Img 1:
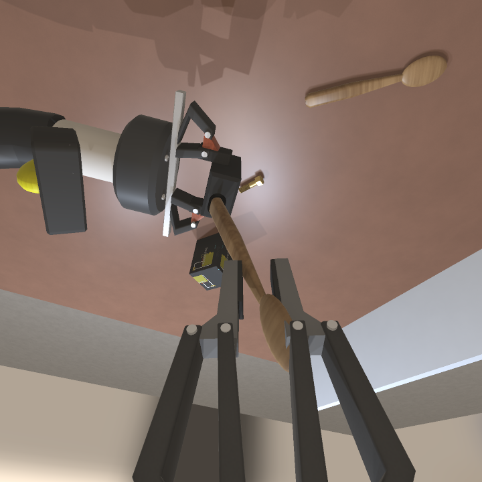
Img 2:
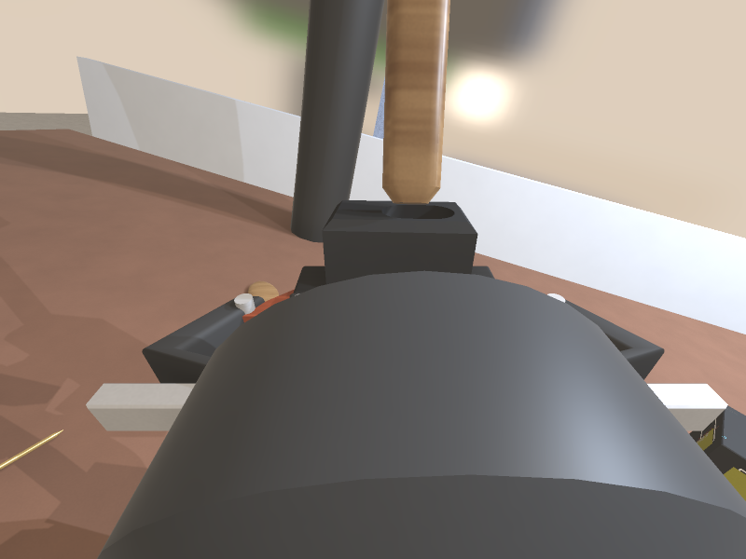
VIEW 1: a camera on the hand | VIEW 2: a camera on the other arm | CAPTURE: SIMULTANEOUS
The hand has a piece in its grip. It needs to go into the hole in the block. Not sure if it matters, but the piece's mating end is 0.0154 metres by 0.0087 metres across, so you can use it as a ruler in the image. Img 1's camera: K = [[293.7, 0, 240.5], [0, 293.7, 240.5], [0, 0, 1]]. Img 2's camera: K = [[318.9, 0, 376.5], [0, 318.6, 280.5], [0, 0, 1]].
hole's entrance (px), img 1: [216, 204]
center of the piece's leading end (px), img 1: [214, 203]
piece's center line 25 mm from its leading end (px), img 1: [223, 221]
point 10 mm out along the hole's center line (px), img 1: [215, 211]
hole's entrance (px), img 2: [417, 211]
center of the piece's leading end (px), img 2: [410, 203]
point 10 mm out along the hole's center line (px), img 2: [420, 174]
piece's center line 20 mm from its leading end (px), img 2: [413, 124]
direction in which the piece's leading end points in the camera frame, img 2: [-0.02, 0.99, 0.15]
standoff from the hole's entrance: 2.8 mm
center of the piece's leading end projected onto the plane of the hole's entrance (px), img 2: [410, 213]
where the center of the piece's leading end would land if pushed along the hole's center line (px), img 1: [214, 201]
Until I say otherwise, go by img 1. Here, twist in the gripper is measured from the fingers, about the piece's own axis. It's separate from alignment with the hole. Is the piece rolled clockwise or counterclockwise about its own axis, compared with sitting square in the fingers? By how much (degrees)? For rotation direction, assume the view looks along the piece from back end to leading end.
18 degrees clockwise
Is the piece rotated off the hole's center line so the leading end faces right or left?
left
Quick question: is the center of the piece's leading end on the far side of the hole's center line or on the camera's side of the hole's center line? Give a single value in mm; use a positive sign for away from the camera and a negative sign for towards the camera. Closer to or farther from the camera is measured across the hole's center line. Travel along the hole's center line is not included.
-2.5
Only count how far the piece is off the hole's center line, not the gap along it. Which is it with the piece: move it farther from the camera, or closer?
Move it farther from the camera, 2.5 mm.
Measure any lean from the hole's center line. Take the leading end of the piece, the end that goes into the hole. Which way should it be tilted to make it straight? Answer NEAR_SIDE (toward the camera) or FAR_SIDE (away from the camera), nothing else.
FAR_SIDE
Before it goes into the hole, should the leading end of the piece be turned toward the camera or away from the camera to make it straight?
away
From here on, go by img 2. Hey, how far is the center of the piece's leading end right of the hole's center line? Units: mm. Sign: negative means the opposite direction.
-2.1
